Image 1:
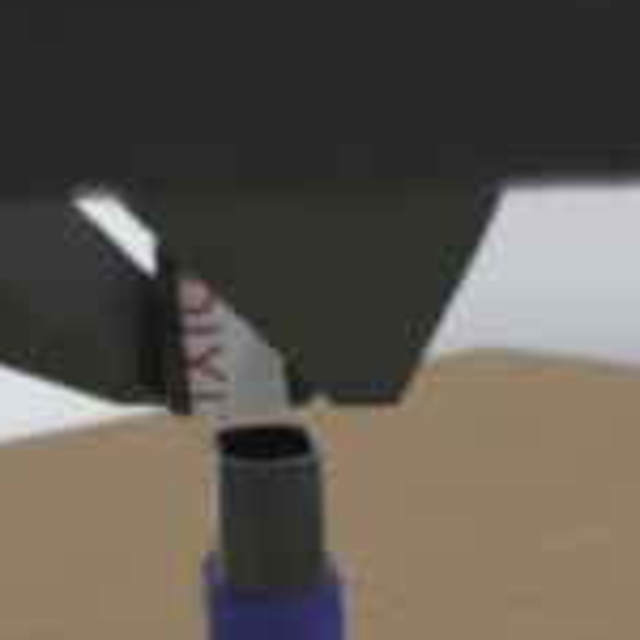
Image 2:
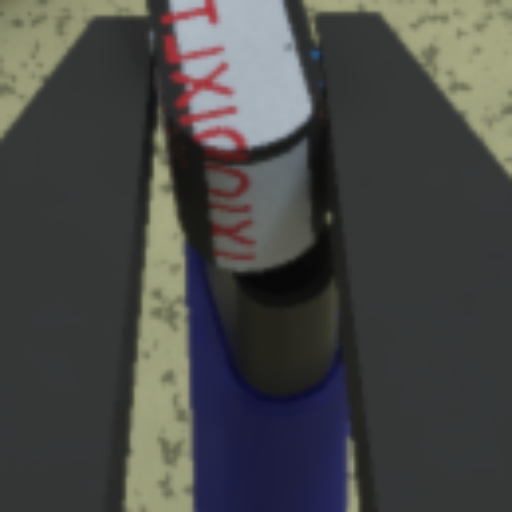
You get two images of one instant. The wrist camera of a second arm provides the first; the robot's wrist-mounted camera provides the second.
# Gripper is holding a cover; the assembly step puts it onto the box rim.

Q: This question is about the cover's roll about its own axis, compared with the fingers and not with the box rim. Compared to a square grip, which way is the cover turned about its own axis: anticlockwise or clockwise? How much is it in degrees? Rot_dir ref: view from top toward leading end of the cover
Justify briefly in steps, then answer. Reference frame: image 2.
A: Across its leading end, its midline runs from (167, 163) to (312, 130)
Square in the fingers, that would run from (166, 151) to (314, 143)
So it's rolled about 11° anticlockwise
So: Anticlockwise, 11 degrees

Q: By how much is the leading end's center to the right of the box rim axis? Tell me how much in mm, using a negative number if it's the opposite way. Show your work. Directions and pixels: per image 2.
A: Leading end at (240, 147), box rim at (264, 203)
Gap along the axis ≈ 3.4 mm
Pushed straight on, it lands at (241, 178)
Its miss has a component of 22.8 px to the left
Scale that way ≈ 13.09 px/mm
Offset = 22.8 / 13.09 = 1.7 mm
So: -1.7

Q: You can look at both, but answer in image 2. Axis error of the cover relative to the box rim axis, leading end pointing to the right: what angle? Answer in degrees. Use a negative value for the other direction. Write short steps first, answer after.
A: Leading end at (240, 147)
10 mm back along its center line: (232, 53)
If it were straight, that would be at (239, 51)
The difference has a component of 6.7 px to the left
At about 13.61 px/mm, that's 6.7 / 13.61 = 0.5 mm
Its top leans asin(0.5 / 10) = 3° that way, so its leading end points to the right
So: 3

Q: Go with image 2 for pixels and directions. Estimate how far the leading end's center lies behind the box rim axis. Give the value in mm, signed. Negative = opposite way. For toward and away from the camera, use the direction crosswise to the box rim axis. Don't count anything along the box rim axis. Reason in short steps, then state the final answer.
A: Image 2: leading end at (240, 147), box rim at (264, 203)
Image 1: leading end at (246, 393), box rim at (264, 442)
Let g be the gap along the axis, d the offset away from image 2's camera, and s the offset to the right in image 2
s ≈ -1.7 mm
In image 2 it looks 3.7 mm out along the axis: 0.59 g + 0.8 d + 0.01 s = 3.7
In image 1 it looks 3.8 mm out along the axis: 0.98 g + 0.19 d - 0.05 s = 3.8
Solving: g = 3.4 mm, d = 2.2 mm
So: 2.2

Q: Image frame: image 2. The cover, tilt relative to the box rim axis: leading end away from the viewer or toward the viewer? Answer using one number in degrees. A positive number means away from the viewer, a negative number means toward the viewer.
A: 1

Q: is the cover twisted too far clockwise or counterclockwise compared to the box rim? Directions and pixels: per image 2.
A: clockwise
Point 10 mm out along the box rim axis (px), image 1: (258, 312)
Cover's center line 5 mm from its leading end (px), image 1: (240, 329)
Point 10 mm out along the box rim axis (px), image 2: (263, 108)
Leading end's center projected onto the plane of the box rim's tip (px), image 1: (248, 436)
